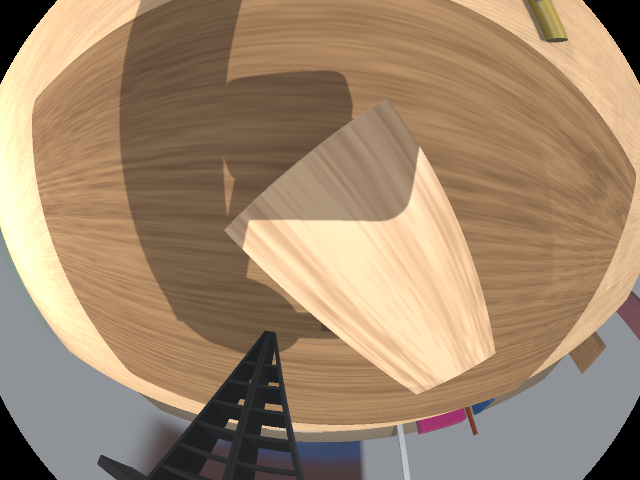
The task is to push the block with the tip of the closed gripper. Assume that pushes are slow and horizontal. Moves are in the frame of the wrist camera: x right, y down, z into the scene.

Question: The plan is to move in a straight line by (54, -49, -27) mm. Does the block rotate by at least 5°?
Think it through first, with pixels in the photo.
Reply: The push goes from (271, 337) to (388, 250).
In the photo, it goes mostly right.
The center of mass is at (399, 274). Projected to the push's height, it's at (393, 261).
The push's line passes above the center of mass.
Pushing right, above the center of mass, turns it clockwise.
Answer: Yes

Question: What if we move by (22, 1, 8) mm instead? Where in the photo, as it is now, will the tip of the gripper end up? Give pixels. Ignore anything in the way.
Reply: (312, 335)

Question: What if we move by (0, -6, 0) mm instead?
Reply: (270, 328)
